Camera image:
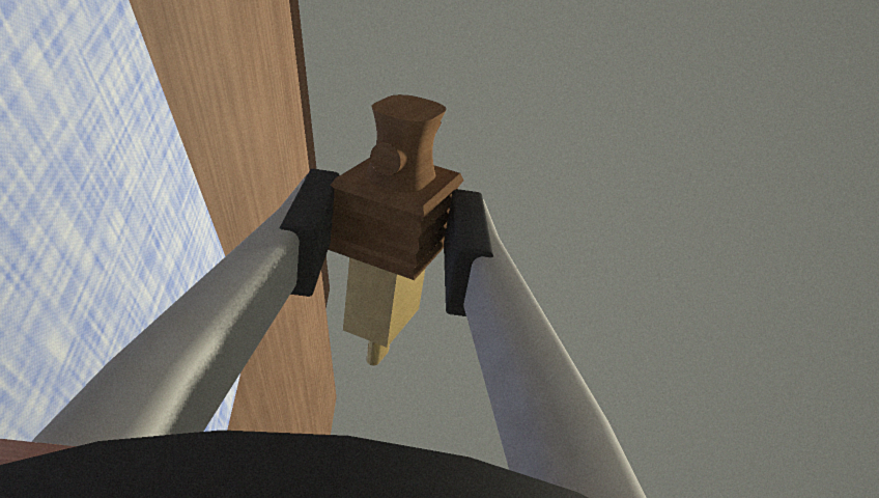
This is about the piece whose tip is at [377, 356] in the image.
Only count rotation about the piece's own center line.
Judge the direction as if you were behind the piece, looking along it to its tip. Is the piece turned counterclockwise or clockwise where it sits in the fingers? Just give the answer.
clockwise
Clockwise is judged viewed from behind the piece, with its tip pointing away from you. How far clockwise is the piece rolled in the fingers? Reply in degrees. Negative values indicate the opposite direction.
22.3
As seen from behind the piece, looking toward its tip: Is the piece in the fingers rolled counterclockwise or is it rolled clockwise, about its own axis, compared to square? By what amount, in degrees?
22.3° clockwise
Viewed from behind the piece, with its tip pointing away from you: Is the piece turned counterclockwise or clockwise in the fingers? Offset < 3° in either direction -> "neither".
clockwise
